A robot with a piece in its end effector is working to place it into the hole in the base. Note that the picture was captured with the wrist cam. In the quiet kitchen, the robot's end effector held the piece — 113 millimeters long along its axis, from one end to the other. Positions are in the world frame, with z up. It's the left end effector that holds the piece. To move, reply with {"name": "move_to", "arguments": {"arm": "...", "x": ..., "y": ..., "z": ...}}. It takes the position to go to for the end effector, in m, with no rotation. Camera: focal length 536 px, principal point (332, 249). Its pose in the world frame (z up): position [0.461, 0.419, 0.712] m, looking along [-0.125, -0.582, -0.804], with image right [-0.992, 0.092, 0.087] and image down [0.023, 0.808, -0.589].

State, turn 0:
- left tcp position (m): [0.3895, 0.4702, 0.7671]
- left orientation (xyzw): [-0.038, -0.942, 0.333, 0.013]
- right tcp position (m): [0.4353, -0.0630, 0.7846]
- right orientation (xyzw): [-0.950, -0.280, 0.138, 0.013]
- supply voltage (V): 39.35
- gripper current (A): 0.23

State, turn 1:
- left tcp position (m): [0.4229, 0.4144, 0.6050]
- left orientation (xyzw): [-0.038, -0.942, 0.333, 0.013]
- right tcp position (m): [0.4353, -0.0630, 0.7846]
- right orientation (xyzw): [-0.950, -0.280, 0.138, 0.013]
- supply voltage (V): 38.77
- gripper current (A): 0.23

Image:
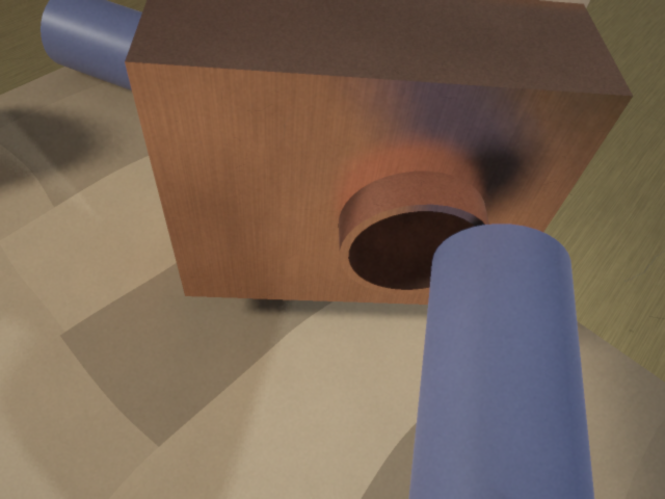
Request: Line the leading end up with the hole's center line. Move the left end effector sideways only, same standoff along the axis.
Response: {"name": "move_to", "arguments": {"arm": "left", "x": 0.4437, "y": 0.4127, "z": 0.6044}}
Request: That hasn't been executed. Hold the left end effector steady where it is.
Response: {"name": "move_to", "arguments": {"arm": "left", "x": 0.4229, "y": 0.4144, "z": 0.6050}}
